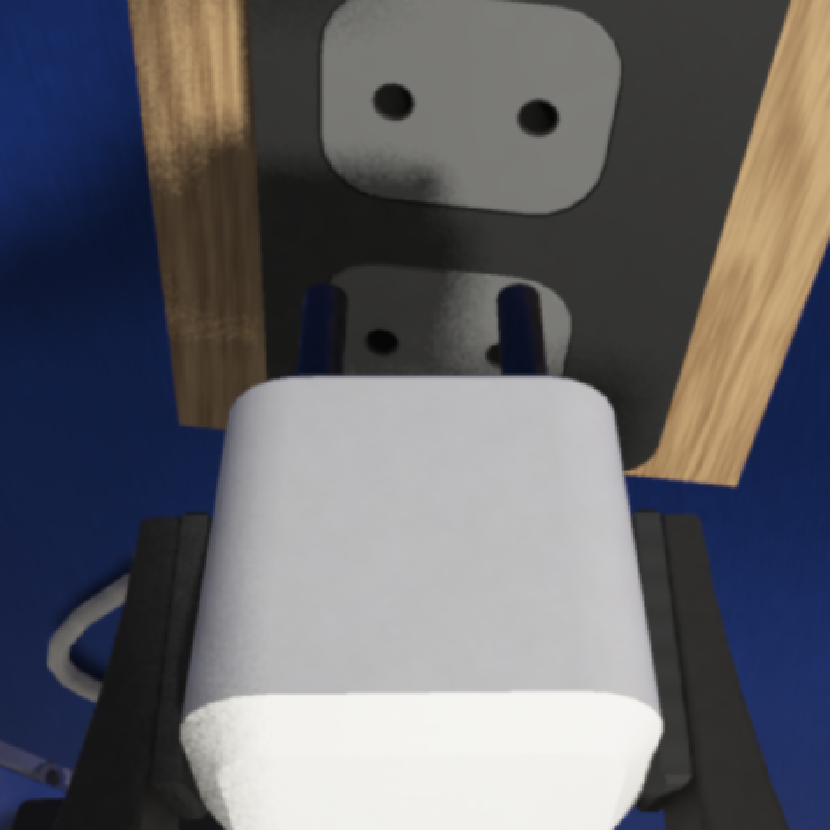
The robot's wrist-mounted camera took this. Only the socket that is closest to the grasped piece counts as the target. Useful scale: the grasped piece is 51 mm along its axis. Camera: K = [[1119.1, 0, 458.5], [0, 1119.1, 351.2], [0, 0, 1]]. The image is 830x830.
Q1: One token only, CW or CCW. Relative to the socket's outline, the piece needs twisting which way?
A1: CW
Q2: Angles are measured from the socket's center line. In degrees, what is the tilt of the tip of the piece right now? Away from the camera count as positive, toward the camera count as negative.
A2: -3.9°
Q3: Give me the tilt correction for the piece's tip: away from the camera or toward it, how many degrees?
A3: Away from the camera, 3.9°
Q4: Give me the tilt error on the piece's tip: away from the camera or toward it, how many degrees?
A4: Toward the camera, 3.9°
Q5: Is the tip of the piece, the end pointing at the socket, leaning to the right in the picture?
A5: No
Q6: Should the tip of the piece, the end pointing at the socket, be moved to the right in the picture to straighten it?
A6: Yes
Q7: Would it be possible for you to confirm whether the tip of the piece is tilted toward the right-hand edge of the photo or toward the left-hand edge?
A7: It is tilted toward the left-hand edge.
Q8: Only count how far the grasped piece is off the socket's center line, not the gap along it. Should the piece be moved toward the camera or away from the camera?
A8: away from the camera
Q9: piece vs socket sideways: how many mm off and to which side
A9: 1.8 mm, left
